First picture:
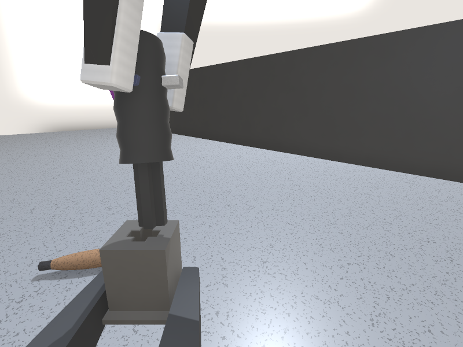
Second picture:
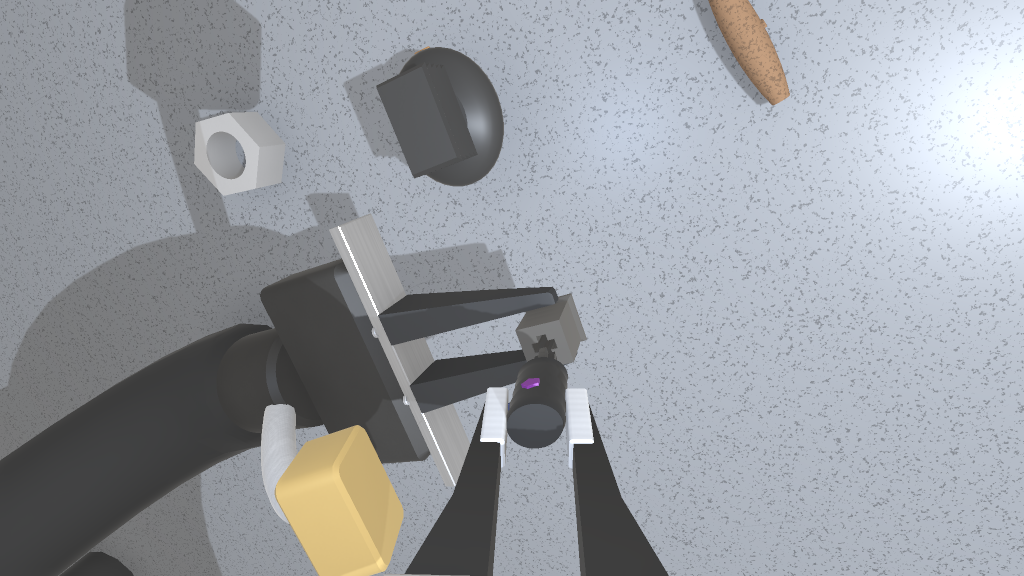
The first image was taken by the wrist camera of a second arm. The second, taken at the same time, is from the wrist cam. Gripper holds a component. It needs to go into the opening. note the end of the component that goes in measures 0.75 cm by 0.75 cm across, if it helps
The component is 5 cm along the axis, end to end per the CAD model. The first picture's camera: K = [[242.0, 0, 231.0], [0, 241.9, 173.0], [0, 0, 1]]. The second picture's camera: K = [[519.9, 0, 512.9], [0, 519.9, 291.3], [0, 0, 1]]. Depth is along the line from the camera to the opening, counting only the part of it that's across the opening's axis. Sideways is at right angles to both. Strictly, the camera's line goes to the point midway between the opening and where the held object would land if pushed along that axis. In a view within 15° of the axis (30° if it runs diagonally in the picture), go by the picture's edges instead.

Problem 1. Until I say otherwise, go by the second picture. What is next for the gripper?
Tilt the component's back end 5 degrees to the left and 8 degrees further from the camera, pivoting on its tip. Turn it 3 degrees anticlockwise, as seen from its back end. Move the component 2 mm to the left and 2 mm nearer to the camera. Then push it straight in.
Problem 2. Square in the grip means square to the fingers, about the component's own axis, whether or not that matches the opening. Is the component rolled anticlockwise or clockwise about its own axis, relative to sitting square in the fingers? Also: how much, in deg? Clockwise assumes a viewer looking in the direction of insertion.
anticlockwise, 16 degrees
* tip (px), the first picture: (153,224)
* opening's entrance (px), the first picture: (143,233)
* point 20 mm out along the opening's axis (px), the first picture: (136,166)
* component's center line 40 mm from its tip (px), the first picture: (140,81)
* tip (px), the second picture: (545,357)
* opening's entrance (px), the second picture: (544,346)
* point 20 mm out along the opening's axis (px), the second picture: (532,372)
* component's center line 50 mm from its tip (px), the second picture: (534,425)
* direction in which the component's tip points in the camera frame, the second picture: [0.12, -0.25, 0.96]
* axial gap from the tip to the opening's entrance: 3 mm
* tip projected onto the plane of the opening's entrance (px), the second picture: (547,353)
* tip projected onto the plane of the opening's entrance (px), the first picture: (154,233)
